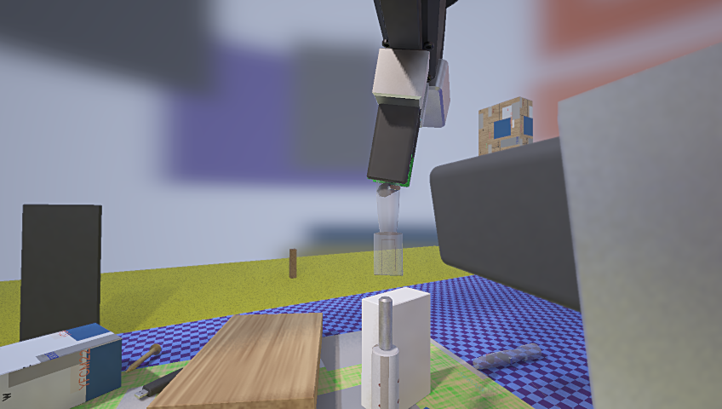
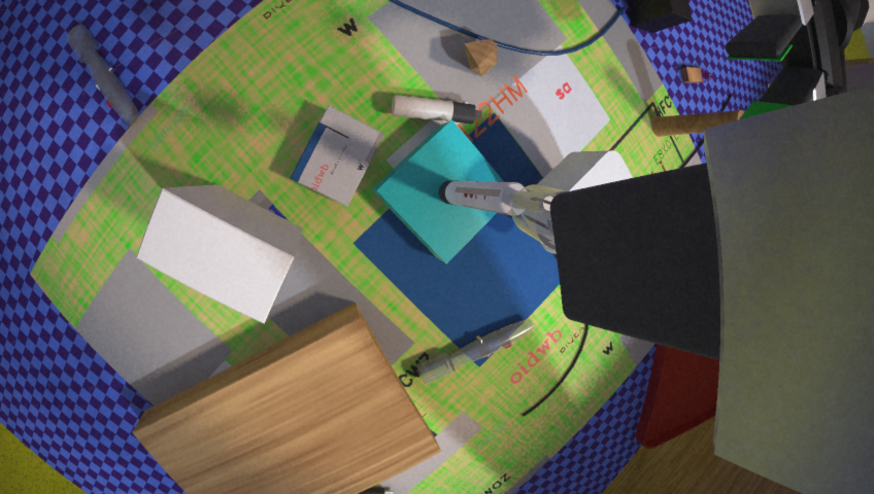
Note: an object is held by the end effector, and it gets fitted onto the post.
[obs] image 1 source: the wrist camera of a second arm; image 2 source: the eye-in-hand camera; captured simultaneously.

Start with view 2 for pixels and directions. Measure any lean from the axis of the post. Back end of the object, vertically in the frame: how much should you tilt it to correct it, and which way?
5°, up
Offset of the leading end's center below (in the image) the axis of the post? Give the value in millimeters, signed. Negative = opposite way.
2.4
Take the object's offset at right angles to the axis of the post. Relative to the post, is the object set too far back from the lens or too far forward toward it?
Too far forward toward the lens, 10.0 mm.
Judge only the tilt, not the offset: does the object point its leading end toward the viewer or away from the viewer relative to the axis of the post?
away
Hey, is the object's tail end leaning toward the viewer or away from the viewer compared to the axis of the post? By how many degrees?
toward, 11 deg
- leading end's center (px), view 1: [388, 275]
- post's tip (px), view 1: [385, 297]
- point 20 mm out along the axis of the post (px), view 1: [385, 254]
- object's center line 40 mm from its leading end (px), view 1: [388, 196]
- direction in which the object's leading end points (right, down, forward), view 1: [-0.02, 0.97, -0.22]
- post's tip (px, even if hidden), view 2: [549, 203]
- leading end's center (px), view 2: [534, 209]
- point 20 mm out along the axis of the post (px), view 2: [588, 208]
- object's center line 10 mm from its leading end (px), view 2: [547, 214]
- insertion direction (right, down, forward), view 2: [-0.29, -0.16, 0.94]
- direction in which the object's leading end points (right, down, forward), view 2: [-0.10, -0.23, 0.97]
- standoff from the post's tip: 8.0 mm
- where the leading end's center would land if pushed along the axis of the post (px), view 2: [521, 207]
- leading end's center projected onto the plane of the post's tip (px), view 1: [388, 291]
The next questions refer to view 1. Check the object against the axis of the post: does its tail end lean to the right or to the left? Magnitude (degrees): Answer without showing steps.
left, 1 deg
